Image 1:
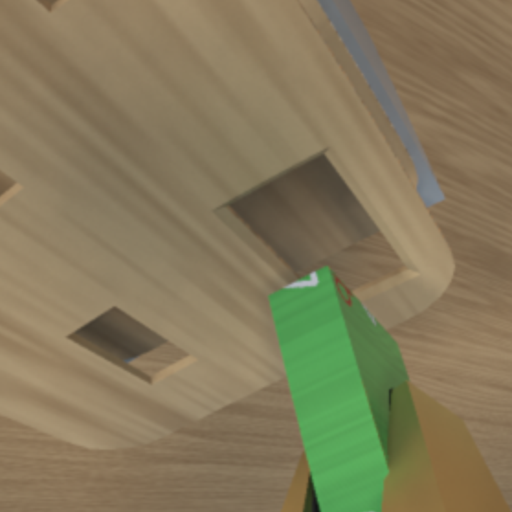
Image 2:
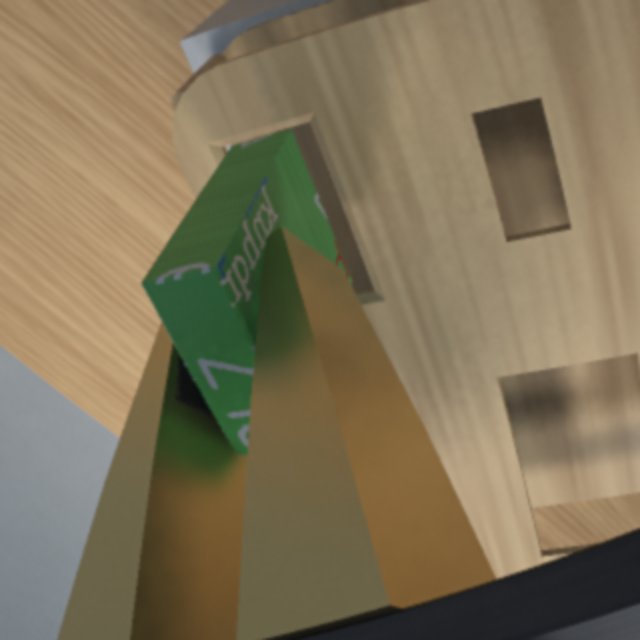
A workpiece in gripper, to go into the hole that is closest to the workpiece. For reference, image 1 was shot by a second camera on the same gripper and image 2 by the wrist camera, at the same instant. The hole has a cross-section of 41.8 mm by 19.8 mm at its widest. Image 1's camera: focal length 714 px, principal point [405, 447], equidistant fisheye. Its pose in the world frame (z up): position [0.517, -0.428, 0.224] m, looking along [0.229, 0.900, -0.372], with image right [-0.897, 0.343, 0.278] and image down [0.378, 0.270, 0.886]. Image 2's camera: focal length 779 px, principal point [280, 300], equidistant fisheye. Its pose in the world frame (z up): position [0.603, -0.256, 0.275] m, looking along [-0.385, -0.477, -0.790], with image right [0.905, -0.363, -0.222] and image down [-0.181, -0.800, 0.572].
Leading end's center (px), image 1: [337, 319]
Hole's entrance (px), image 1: [327, 244]
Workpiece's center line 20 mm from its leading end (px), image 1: [363, 407]
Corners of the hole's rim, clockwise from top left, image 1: [226, 211], [325, 158], [409, 273], [328, 311]
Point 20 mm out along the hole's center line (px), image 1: [351, 327]
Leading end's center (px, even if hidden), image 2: [294, 214]
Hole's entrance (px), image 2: [299, 223]
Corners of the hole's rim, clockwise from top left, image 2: [219, 149], [308, 124], [374, 294], [292, 310]
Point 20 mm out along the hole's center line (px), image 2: [278, 275]
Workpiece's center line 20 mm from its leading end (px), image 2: [270, 270]
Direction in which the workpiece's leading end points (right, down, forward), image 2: [0.22, -0.57, 0.79]
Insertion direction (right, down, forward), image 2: [0.22, -0.57, 0.79]
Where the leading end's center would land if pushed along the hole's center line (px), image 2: [306, 186]
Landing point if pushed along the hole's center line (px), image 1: [324, 273]
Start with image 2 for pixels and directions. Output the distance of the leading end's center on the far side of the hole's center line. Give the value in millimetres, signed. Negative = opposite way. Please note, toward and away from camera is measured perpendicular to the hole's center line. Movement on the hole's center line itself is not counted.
-8.9
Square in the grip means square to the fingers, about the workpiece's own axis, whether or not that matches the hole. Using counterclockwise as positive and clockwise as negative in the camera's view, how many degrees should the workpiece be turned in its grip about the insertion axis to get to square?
+20°
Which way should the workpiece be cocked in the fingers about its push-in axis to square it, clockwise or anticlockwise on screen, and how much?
anticlockwise, 20°
